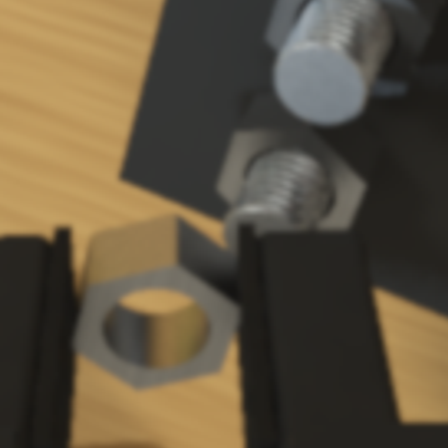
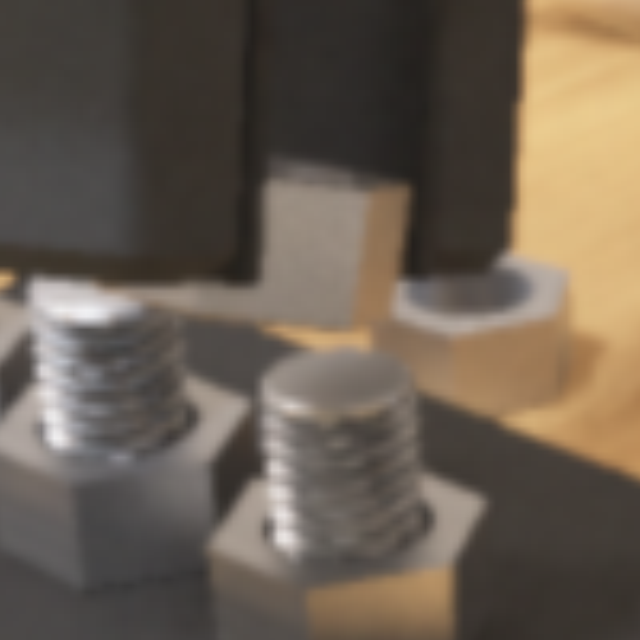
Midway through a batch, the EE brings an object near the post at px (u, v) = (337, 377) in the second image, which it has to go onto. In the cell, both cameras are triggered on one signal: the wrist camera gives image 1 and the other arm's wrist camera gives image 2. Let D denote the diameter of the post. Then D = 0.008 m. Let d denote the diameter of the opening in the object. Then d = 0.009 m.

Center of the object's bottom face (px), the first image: (156, 274)
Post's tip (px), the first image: (262, 243)
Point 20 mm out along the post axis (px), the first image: (185, 400)
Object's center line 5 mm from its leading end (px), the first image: (156, 315)
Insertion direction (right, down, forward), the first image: [0.35, -0.56, 0.75]
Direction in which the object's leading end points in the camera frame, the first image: [-0.01, -0.60, 0.80]
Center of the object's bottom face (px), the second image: (243, 306)
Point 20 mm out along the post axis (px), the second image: (306, 1)
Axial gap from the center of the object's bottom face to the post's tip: 7.0 mm
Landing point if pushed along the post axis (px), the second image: (256, 435)
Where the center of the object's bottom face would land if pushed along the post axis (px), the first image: (183, 226)
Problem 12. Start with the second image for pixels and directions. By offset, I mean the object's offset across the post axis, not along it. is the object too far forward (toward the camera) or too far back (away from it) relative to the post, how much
too far forward, 6.0 mm
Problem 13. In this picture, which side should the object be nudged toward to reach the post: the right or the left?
It should be nudged toward the right.
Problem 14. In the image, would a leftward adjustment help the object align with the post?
No
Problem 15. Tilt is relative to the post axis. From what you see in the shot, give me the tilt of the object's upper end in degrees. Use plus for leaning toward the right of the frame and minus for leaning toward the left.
12°
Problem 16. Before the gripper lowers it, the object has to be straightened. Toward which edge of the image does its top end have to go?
Left
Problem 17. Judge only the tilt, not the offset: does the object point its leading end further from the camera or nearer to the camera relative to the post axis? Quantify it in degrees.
Nearer, 17°
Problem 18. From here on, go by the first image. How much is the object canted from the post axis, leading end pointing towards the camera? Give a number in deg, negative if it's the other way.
-7
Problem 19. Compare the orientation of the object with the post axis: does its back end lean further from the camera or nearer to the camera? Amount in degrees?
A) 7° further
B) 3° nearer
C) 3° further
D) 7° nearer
D
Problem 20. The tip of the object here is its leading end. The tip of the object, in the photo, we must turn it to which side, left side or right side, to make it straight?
right
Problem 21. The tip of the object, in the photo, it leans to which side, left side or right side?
left
